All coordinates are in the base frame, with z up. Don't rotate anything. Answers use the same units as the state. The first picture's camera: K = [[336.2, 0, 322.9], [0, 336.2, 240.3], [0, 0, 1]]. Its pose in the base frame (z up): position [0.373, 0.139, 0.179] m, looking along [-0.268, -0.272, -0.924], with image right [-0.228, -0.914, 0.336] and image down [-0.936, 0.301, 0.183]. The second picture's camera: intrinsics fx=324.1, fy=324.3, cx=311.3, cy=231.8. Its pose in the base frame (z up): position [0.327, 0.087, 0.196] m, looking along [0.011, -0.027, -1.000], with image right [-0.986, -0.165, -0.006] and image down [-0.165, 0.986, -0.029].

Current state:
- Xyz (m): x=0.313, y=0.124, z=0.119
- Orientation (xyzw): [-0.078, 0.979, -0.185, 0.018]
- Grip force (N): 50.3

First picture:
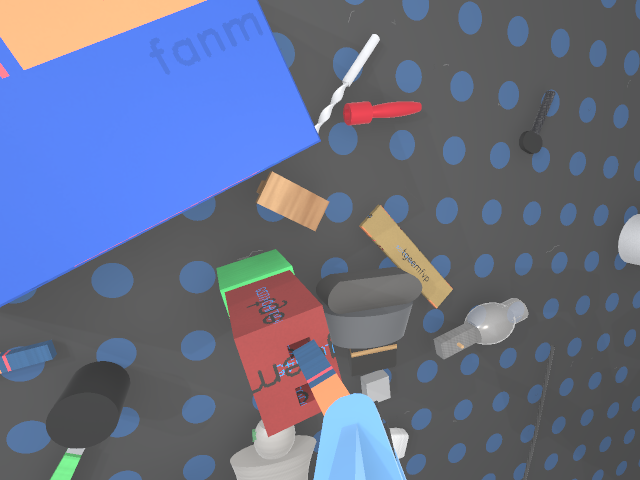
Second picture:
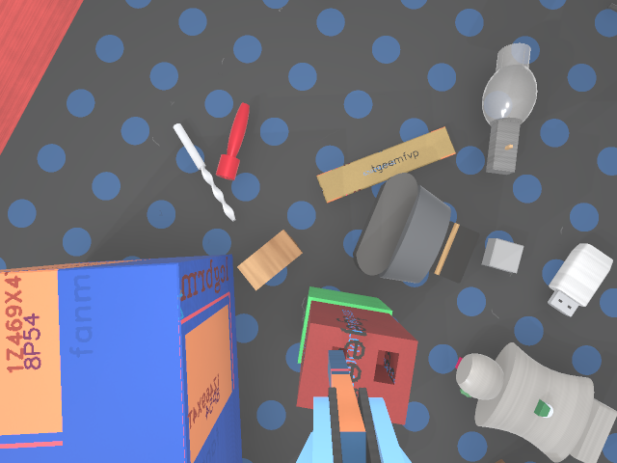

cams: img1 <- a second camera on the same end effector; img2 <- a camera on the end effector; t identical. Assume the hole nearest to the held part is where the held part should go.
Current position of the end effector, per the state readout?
x=0.313, y=0.124, z=0.119
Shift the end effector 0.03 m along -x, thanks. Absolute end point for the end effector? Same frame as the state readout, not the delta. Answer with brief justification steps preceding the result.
Now at x=0.313, y=0.124, z=0.119
Move by x=-0.030, y=0.000, z=0.000
x: 0.313 - 0.030 = 0.283
y: 0.124 + 0.000 = 0.124
z: 0.119 + 0.000 = 0.119
So: x=0.283, y=0.124, z=0.119
